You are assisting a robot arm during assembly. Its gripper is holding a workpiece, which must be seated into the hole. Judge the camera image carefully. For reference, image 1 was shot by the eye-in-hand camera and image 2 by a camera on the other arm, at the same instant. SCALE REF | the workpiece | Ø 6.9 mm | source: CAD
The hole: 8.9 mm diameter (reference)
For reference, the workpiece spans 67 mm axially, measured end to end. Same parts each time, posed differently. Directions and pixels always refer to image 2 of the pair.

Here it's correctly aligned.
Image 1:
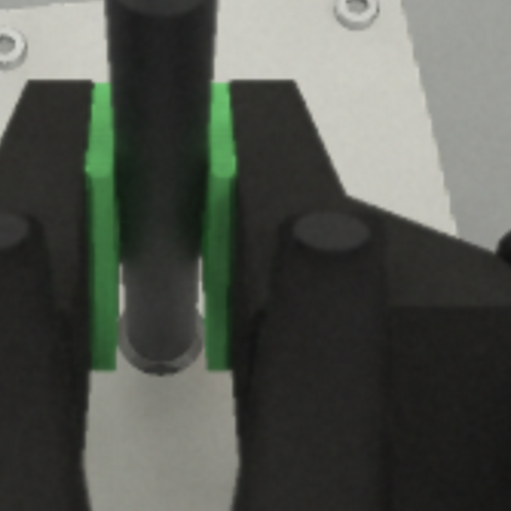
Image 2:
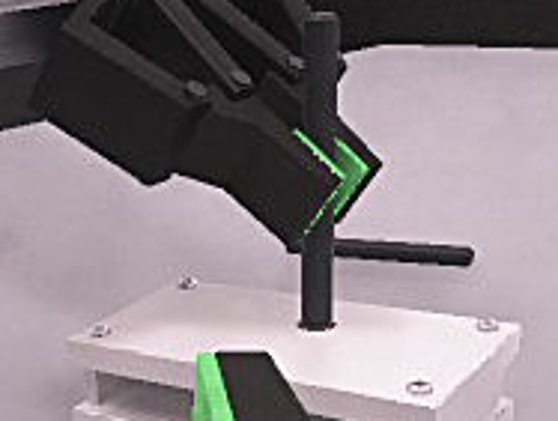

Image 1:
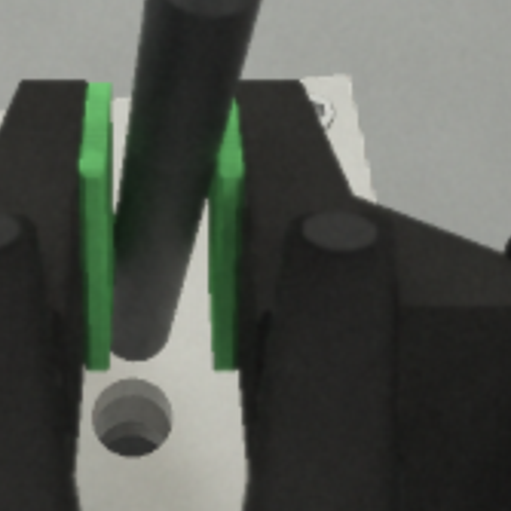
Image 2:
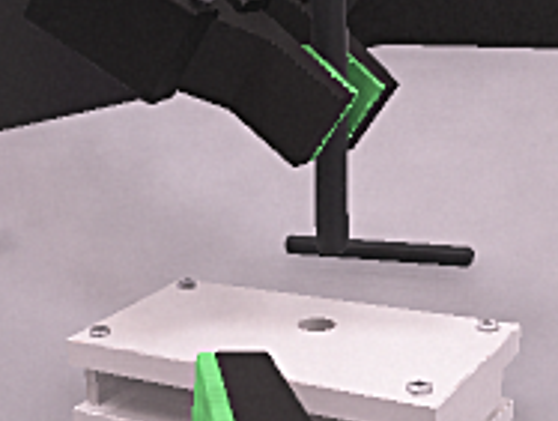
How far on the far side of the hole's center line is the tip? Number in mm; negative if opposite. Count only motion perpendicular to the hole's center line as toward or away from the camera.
-2.1
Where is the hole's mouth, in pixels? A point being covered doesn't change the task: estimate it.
(316, 324)
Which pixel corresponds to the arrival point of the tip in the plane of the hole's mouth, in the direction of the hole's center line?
(330, 327)

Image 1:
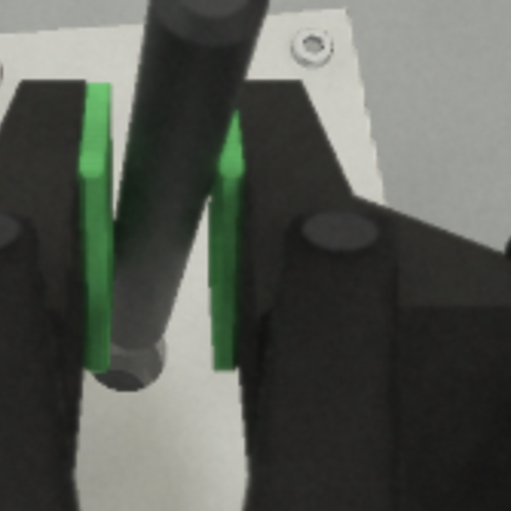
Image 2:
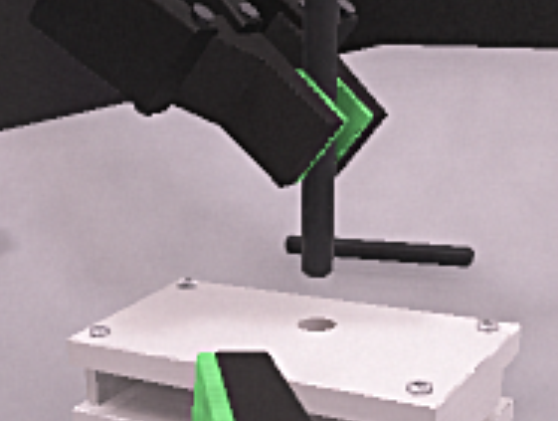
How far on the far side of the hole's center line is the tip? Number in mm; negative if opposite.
0.0
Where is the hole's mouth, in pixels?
(316, 324)
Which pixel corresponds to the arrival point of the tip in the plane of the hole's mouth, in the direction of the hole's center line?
(316, 324)
